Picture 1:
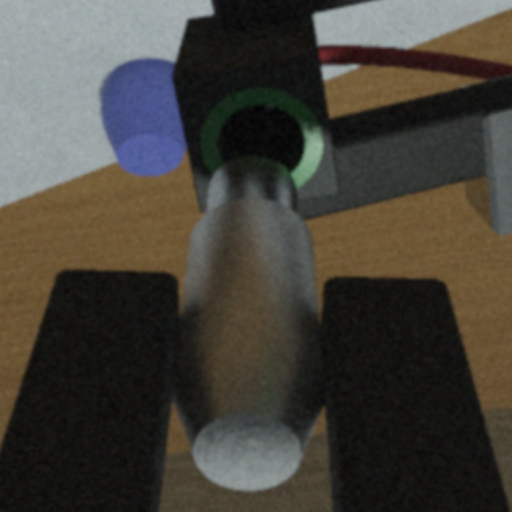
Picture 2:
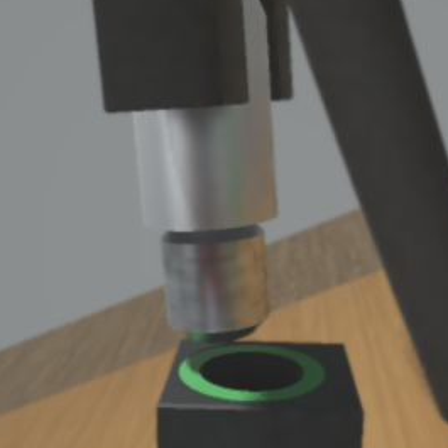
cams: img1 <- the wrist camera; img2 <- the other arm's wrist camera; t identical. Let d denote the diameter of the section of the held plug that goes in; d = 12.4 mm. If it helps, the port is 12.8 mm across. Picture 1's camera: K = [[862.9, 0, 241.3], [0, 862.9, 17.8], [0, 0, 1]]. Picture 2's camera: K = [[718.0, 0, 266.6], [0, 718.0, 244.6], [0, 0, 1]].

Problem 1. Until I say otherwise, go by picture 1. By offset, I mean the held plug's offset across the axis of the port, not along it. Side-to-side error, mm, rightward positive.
-1 mm
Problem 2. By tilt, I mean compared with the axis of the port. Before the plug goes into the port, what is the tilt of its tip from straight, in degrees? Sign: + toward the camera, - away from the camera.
+5°
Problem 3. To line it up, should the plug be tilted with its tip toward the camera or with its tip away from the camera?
Tilt it 5° with its tip away from the camera.
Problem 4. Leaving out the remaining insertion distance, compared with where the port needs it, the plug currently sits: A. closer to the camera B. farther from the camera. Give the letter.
B
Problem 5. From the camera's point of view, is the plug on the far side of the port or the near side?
The far side
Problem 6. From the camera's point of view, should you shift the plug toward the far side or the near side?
The near side
